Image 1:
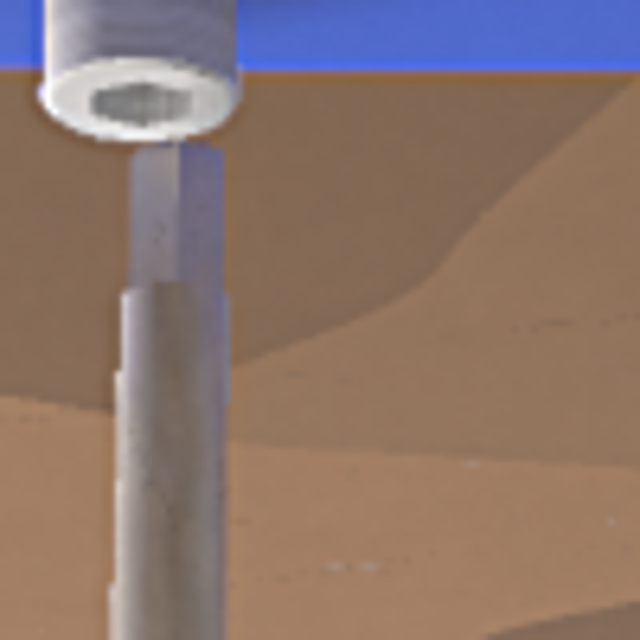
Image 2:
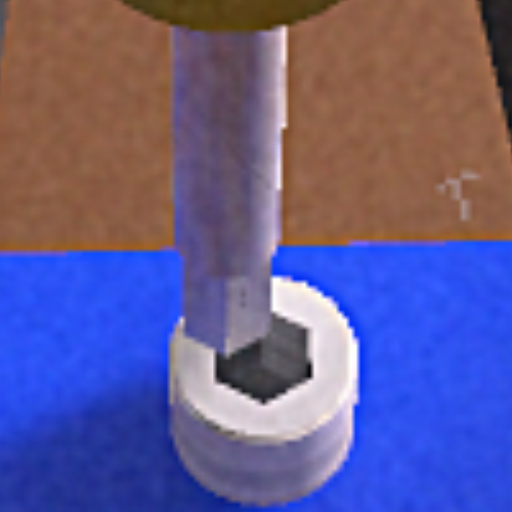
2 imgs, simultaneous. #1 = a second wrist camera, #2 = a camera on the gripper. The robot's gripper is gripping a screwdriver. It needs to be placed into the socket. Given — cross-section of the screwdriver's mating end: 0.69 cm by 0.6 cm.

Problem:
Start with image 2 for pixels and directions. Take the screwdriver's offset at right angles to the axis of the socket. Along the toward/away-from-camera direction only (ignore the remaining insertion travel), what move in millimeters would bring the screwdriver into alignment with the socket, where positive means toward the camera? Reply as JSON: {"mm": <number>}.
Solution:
{"mm": 1}
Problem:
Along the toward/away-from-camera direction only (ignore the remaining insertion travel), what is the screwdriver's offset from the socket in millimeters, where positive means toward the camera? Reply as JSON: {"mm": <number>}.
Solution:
{"mm": -1}
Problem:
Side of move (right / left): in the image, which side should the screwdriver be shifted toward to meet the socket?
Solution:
Right
